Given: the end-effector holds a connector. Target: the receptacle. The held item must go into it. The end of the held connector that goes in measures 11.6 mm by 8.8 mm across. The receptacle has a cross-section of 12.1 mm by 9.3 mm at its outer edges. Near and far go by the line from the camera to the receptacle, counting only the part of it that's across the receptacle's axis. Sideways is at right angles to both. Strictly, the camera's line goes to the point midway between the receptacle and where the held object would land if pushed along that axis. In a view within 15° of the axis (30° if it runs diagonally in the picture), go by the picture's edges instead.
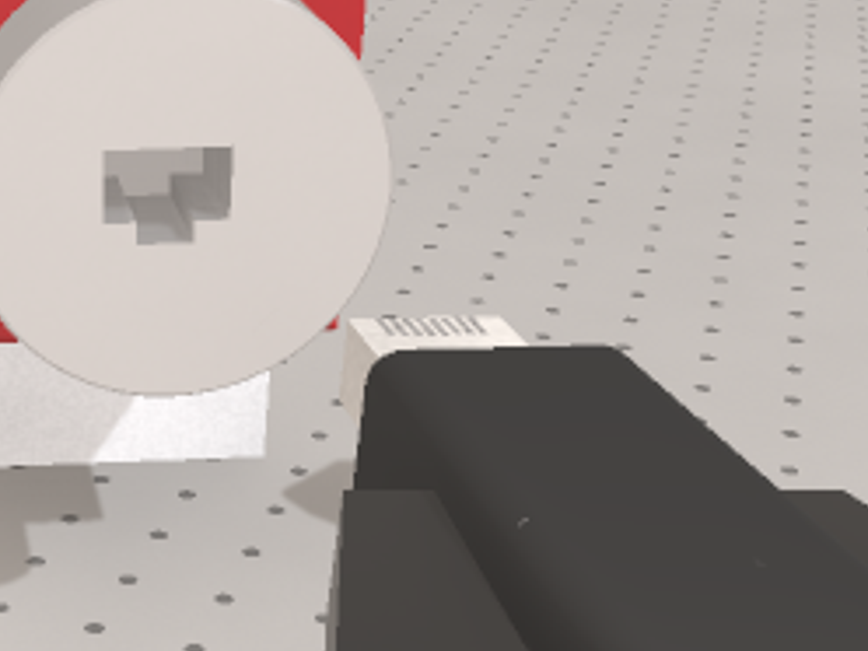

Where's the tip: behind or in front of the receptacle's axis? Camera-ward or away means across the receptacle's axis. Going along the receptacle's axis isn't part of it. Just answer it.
Behind
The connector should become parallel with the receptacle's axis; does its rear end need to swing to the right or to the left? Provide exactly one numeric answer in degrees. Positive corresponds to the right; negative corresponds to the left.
-2
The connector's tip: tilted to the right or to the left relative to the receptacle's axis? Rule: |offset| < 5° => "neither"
neither
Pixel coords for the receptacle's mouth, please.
[167, 185]
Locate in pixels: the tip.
[416, 357]
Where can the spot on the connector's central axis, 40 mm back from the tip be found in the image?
[641, 621]
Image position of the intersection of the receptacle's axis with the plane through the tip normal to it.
[241, 330]
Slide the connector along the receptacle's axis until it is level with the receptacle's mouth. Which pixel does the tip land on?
[309, 208]
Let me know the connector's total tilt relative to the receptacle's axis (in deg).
2°
